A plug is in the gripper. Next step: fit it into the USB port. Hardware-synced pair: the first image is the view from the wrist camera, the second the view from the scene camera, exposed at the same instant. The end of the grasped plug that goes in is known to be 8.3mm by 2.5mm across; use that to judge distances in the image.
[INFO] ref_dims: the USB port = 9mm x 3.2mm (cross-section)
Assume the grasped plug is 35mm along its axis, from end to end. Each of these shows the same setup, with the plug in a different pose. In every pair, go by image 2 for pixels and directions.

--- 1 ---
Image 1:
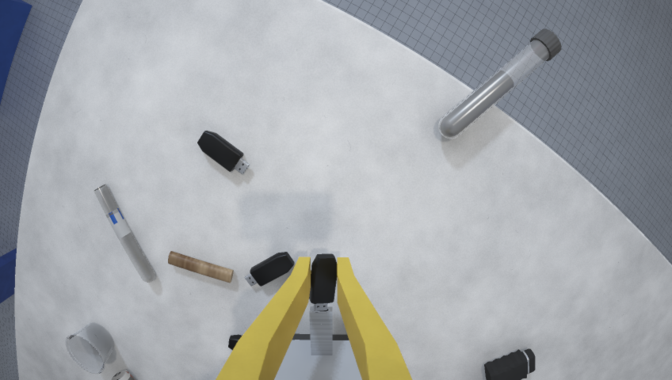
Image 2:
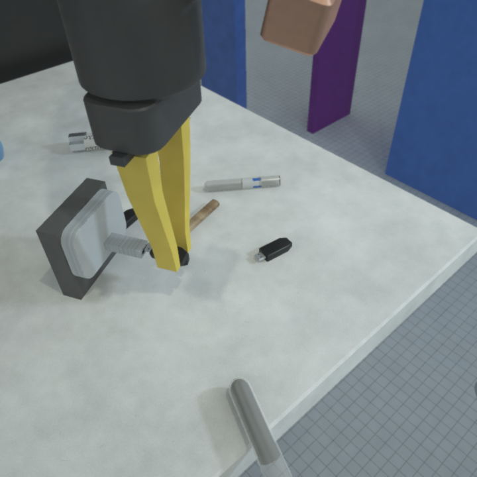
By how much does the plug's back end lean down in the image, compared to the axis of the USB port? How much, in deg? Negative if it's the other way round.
4

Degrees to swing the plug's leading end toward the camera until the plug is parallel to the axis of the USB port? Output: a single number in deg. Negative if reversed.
5

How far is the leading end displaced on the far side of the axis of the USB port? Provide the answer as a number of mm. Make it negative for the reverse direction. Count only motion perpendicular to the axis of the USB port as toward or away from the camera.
-3

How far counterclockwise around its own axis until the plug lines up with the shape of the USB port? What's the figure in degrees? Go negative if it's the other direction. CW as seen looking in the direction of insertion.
-16

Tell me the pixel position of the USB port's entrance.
(144, 249)

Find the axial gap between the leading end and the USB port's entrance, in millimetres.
3 mm

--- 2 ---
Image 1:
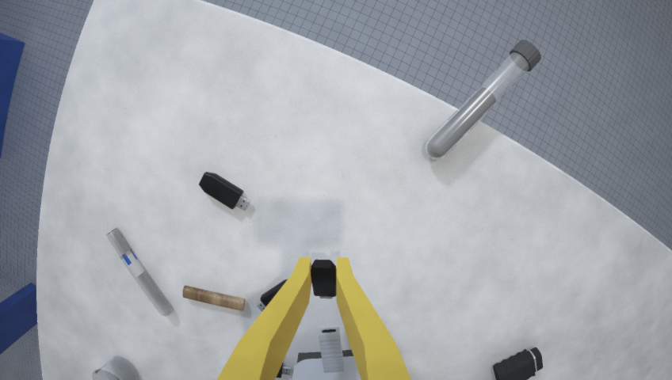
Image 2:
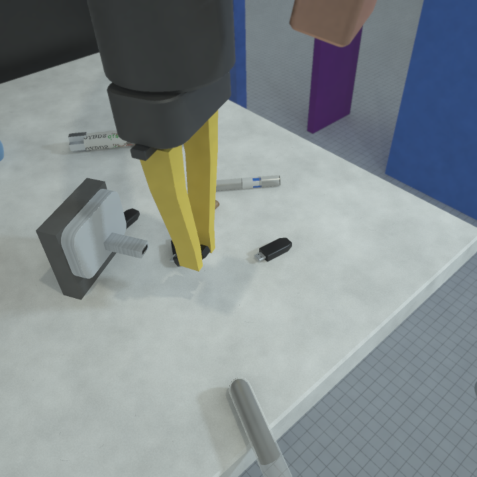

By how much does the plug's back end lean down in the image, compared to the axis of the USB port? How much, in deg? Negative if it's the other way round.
-17

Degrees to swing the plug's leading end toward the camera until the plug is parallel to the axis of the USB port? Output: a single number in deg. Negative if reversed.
25

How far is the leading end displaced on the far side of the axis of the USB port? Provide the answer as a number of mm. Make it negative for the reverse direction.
1

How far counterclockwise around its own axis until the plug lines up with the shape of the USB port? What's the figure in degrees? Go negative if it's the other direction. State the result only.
5

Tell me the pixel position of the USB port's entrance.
(144, 249)

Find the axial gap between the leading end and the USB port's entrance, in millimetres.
25 mm
